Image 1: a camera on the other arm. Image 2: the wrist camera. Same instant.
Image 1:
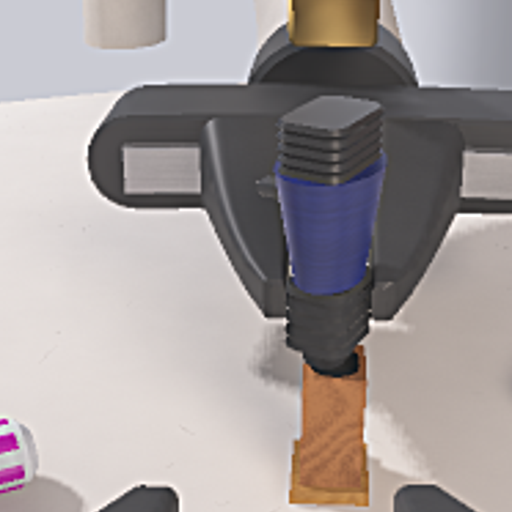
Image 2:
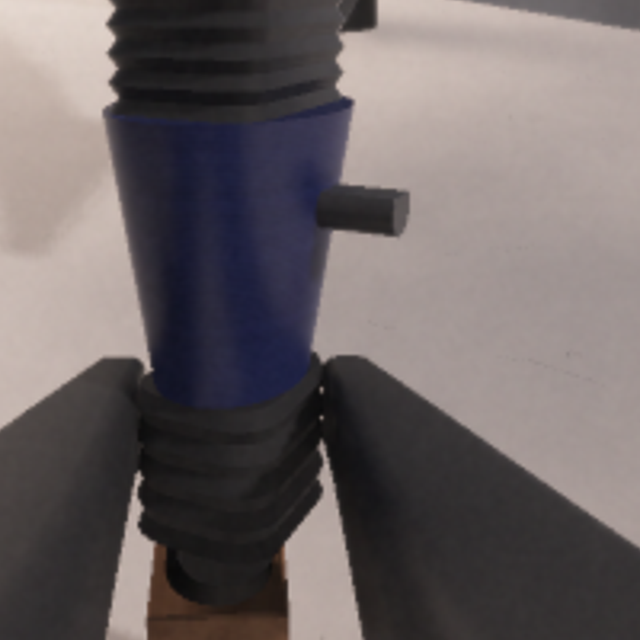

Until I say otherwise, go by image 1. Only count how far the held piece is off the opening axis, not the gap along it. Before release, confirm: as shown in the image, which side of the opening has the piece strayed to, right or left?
Left

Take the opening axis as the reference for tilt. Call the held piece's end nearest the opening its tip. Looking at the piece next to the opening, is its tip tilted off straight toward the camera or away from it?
Its tip is tilted off away from the camera.

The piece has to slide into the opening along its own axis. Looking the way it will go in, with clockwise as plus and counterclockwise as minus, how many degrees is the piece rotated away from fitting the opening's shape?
+27°

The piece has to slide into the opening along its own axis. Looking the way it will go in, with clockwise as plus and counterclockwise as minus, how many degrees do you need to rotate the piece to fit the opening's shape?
-27°

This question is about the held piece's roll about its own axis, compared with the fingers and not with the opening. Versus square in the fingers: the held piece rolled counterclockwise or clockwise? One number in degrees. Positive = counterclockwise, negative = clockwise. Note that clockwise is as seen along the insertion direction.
-27

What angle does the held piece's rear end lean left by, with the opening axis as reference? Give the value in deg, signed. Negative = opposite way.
1

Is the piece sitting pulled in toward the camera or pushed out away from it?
Pushed out away from the camera, 1.0 mm.

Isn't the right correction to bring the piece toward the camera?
Yes

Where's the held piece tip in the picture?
(328, 354)

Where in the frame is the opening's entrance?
(334, 361)

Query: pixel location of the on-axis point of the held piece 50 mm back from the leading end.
(331, 163)

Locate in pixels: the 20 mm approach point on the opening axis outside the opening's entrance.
(338, 285)

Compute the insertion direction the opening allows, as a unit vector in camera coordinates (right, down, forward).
[-0.02, 0.88, 0.47]

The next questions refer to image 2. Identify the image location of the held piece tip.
(233, 549)

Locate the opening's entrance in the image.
(219, 552)

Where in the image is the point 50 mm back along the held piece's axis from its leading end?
(232, 107)

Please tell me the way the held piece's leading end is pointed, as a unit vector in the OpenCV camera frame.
[0.00, 0.96, 0.28]

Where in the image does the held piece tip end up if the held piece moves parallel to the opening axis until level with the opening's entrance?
(233, 558)

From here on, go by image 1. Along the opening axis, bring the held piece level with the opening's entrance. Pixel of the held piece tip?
(327, 359)

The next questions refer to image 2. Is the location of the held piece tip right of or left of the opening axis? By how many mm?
right, 1.7 mm

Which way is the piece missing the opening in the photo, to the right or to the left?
It's missing it to the right.
